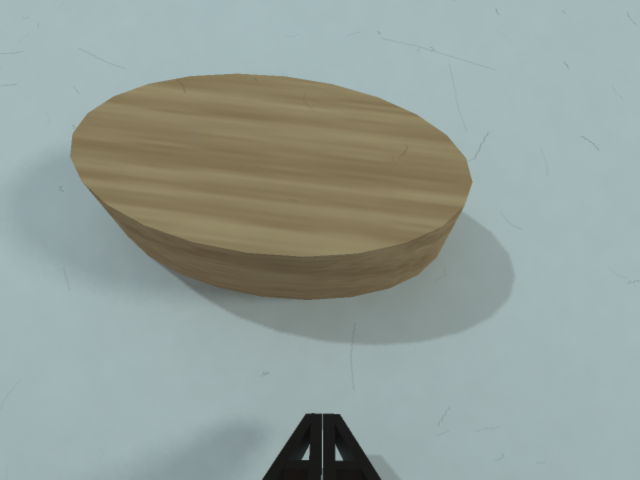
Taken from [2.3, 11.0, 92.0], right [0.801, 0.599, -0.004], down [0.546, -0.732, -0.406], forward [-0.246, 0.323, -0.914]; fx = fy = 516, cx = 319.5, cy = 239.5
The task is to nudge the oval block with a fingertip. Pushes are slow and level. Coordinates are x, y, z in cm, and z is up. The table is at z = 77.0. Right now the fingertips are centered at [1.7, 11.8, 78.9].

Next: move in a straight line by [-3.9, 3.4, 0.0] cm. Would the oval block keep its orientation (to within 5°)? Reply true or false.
true
